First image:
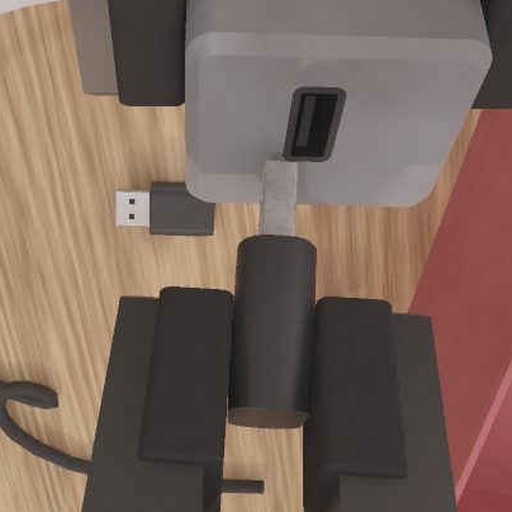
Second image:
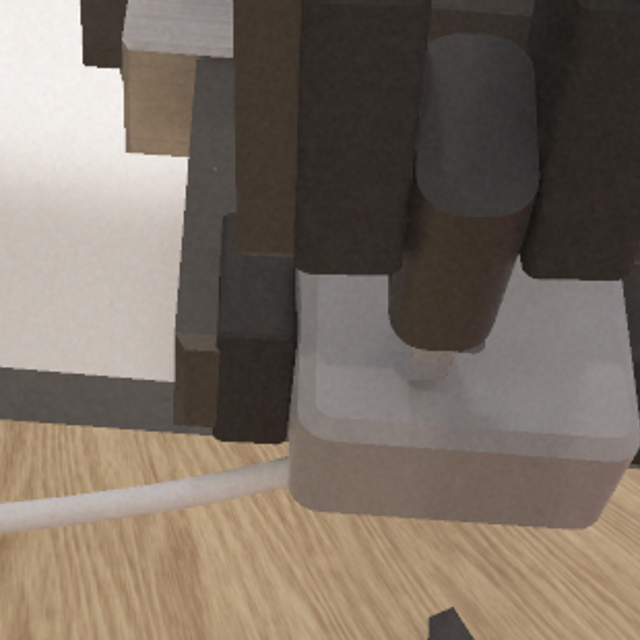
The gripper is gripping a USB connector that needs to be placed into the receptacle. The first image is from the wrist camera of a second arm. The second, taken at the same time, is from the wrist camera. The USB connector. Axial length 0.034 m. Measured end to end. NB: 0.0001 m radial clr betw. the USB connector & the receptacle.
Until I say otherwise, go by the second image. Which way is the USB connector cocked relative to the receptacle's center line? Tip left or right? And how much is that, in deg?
0°
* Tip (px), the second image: [425, 331]
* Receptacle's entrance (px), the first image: [313, 126]

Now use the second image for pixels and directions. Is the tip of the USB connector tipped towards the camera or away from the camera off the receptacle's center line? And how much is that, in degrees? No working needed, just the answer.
Away, 12°

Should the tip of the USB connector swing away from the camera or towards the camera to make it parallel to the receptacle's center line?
Towards

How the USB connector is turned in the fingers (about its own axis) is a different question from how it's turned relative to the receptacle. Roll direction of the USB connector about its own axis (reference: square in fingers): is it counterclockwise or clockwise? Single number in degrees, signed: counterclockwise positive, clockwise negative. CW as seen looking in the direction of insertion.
0
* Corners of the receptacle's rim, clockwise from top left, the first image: [301, 92], [338, 93], [323, 156], [289, 156]

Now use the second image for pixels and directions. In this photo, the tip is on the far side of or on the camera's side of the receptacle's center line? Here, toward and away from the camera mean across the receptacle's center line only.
Camera's side

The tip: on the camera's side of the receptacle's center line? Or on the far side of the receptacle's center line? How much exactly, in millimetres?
Camera's side, 8.2 mm
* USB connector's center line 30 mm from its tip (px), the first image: [268, 386]
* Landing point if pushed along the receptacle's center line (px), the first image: [277, 161]
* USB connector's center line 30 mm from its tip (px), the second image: [467, 156]
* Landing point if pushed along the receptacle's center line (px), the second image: [419, 351]
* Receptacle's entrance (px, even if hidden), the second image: [453, 303]
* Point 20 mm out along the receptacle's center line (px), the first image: [321, 250]
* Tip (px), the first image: [278, 180]
